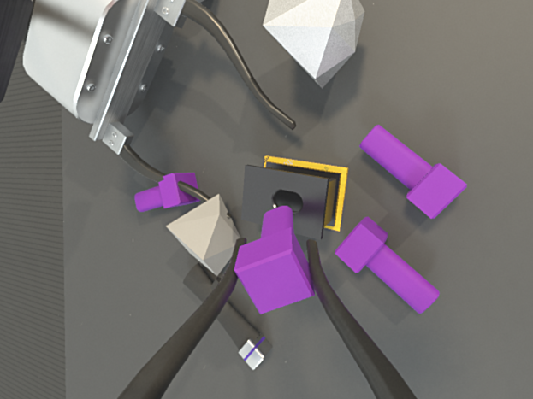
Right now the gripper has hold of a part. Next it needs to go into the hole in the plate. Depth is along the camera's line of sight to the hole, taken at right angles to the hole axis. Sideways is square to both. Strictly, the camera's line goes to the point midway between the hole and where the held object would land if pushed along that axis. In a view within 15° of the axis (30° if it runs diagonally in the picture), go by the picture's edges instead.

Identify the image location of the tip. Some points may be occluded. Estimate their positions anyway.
(278, 215)

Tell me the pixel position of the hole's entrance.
(286, 201)

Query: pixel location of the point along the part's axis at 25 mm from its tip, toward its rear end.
(277, 241)

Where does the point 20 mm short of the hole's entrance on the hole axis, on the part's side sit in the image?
(269, 209)

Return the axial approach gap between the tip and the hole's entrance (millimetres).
9.4

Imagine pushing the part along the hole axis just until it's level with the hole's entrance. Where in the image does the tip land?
(285, 211)

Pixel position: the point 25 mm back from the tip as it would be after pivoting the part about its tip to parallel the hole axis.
(252, 228)

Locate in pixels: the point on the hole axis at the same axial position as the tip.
(279, 205)

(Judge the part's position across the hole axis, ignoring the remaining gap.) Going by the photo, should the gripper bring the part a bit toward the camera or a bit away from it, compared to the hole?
A bit toward the camera, 3.5 mm.

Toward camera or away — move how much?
3.5 mm toward the camera.

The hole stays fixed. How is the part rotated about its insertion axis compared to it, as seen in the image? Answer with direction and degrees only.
counterclockwise 25.7 degrees

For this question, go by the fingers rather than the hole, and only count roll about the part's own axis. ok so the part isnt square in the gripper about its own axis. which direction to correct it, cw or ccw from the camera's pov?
cw

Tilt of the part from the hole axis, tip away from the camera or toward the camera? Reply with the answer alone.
Away

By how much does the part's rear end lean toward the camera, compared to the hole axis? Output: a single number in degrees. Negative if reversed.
16.7

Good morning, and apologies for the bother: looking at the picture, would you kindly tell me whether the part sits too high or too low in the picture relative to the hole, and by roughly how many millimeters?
Too low, by 4.5 mm

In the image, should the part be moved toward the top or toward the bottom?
Top

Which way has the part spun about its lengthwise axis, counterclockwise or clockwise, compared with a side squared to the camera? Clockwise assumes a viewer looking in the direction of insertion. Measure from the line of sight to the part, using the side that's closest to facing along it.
Counterclockwise

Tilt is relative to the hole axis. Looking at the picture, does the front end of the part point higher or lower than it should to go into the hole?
higher

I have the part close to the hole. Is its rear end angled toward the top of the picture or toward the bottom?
Bottom

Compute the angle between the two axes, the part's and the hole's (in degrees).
29.0
